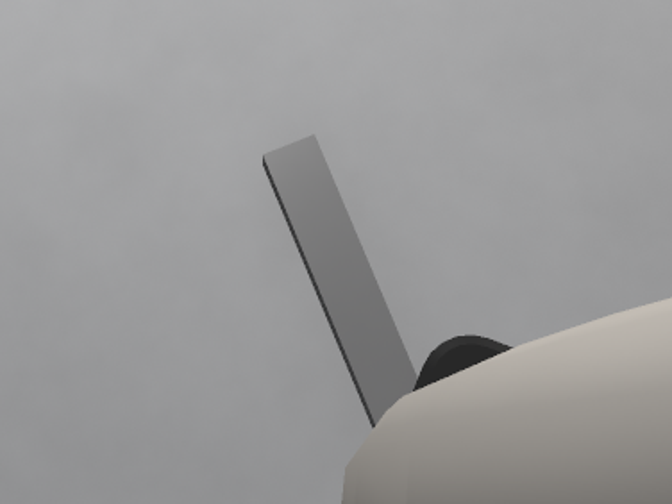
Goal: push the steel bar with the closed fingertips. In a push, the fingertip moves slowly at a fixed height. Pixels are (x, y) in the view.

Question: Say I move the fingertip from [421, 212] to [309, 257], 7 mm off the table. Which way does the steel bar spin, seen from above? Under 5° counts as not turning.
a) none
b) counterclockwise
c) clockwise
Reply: b
